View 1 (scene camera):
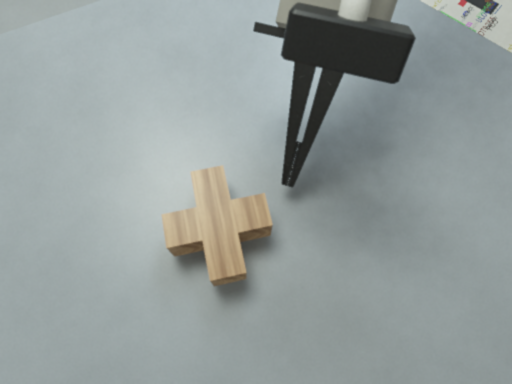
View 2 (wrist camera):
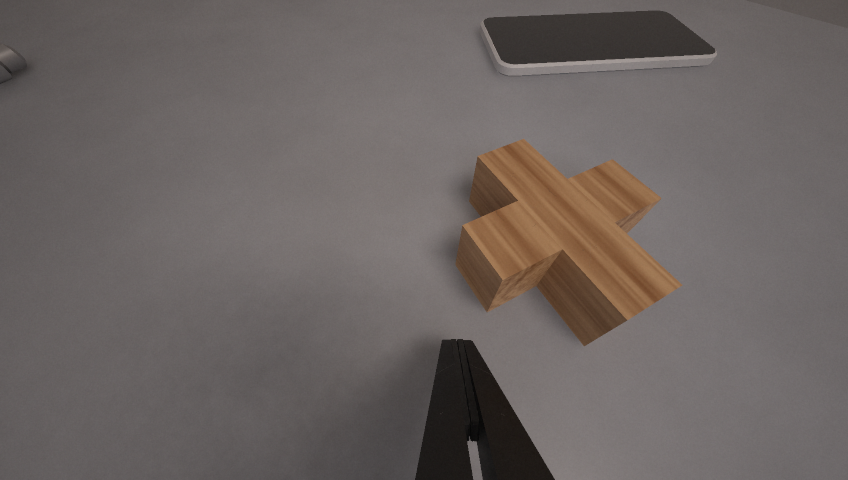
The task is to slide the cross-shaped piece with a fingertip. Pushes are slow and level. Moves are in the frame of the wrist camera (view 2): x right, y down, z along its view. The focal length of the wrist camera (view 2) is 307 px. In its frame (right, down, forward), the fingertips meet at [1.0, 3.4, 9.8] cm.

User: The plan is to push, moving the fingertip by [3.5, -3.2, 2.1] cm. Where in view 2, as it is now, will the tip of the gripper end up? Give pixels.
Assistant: [540, 245]

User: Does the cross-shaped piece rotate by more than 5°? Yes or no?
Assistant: No
